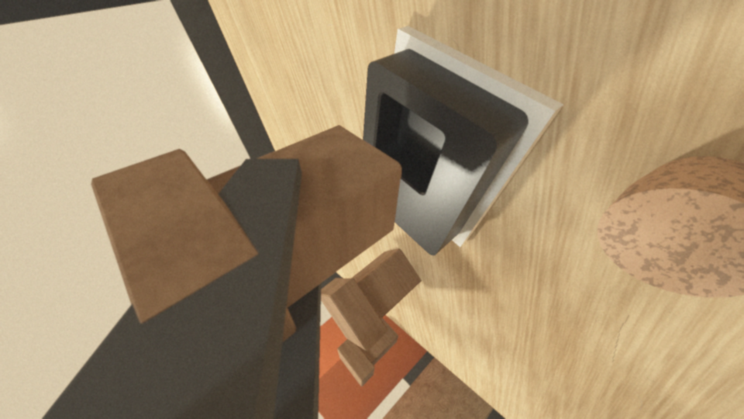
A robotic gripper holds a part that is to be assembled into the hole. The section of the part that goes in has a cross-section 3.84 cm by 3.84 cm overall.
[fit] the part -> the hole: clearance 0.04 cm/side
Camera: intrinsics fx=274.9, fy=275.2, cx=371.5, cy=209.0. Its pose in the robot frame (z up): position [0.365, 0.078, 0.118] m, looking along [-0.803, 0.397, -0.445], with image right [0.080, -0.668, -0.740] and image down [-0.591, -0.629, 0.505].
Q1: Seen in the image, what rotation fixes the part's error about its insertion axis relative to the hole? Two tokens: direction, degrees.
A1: clockwise 7.3
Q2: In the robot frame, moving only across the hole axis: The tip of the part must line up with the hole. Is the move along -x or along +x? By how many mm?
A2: +x, 0.2 mm
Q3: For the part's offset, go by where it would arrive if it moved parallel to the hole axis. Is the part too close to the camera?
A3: Yes.
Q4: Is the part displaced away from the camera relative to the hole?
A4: No
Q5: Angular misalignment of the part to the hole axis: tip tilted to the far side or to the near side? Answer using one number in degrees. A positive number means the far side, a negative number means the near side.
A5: 2.1
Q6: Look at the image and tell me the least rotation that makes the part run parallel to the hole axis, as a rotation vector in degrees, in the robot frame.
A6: [0, -3, 0]
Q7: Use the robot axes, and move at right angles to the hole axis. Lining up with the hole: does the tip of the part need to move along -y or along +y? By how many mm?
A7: +y, 5.1 mm
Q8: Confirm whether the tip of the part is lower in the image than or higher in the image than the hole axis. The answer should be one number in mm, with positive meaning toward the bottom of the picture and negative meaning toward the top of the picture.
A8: 4.3
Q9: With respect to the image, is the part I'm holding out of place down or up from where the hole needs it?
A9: down
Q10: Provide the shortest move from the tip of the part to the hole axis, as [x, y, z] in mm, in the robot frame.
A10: [0.2, 5.1, 0.0]
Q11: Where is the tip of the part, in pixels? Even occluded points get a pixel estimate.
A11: (365, 179)
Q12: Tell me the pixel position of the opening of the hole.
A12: (402, 146)
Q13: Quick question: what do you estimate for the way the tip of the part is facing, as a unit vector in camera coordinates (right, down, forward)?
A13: [0.74, -0.47, 0.48]
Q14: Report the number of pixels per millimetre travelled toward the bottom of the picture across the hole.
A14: 2.0
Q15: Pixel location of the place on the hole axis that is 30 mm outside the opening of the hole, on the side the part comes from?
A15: (356, 174)
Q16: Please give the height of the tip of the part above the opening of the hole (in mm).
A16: 28.9 mm
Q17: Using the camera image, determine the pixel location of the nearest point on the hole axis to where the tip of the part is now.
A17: (358, 172)
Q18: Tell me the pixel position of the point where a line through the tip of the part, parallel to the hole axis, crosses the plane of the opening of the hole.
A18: (410, 152)
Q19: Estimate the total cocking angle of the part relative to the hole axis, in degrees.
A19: 2.7°
